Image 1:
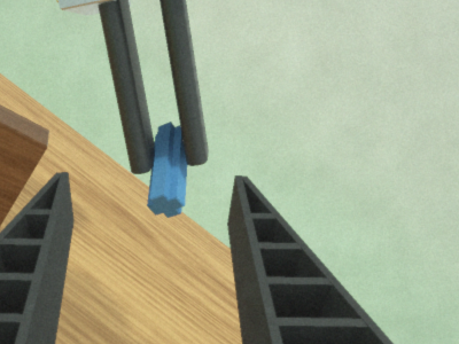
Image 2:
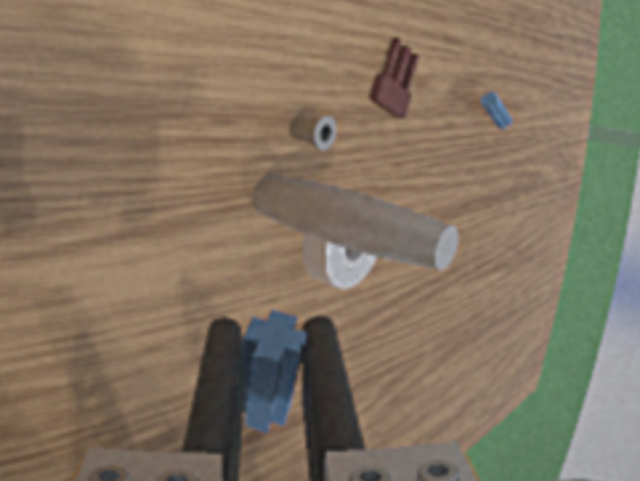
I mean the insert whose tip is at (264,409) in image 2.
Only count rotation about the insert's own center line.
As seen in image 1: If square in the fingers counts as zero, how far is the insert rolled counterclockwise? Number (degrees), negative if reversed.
19
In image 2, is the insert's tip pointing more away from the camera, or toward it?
Away
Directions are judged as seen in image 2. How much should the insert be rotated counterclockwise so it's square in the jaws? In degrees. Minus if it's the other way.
19
